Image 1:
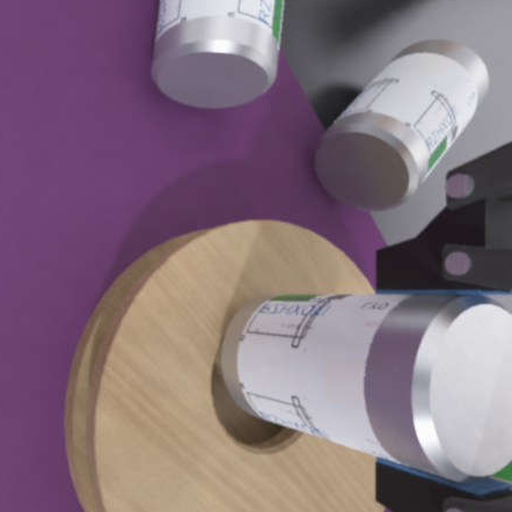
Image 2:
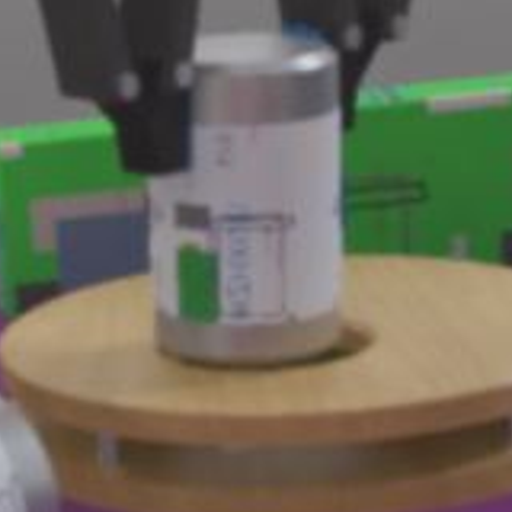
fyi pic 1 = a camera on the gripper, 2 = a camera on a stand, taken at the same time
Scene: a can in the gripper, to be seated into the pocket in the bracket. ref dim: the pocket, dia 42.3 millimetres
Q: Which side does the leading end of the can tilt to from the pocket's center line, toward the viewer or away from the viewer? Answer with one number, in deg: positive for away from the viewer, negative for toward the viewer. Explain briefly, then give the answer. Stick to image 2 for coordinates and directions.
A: If it were straight, the can would be seen about 75° from end-on
It's seen about 75° from end-on
Its rear end leans 75 - 75 = 0°
Answer: 0

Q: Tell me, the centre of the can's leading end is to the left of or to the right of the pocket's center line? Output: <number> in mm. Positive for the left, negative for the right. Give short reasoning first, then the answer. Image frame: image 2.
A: Leading end at (247, 343), pocket at (265, 341)
Gap along the axis ≈ 1.7 mm
Pushed straight in, it lands at (247, 351)
Its miss has a component of 18.9 px to the left
Scale that way ≈ 4.96 px/mm
Offset = 18.9 / 4.96 = 3.8 mm
Answer: 3.8

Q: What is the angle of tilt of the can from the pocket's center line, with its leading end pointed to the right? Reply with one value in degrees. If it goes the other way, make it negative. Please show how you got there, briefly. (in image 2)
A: Leading end at (247, 343)
50 mm back along its center line: (242, 102)
If it were straight, that would be at (232, 103)
The difference has a component of 9.8 px to the right
At about 5.08 px/mm, that's 9.8 / 5.08 = 1.9 mm
Its rear end leans asin(1.9 / 50) = 2° that way, so its leading end points to the left
Answer: -2

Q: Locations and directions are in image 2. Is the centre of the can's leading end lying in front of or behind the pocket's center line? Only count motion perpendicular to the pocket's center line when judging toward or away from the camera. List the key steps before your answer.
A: Image 2: leading end at (247, 343), pocket at (265, 341)
Image 1: leading end at (267, 355), pocket at (269, 380)
Let g be the gap along the axis, d the offset away from image 2's camera, and s the offset to the right in image 2
s ≈ -3.8 mm
In image 2 it looks -0.3 mm out along the axis: 0.96 g + 0.27 d = -0.3
In image 1 it looks -7.5 mm across the axis (down is positive): 0.59 d + 0.8 s = -7.5
Solving: g = 1.8 mm, d = -7.6 mm
Answer: in front
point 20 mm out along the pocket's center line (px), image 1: (322, 390)
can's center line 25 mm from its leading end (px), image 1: (334, 366)
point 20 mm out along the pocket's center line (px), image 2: (260, 247)
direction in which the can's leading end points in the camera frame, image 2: [0.06, 0.97, 0.22]
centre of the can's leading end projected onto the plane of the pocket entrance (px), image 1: (263, 354)
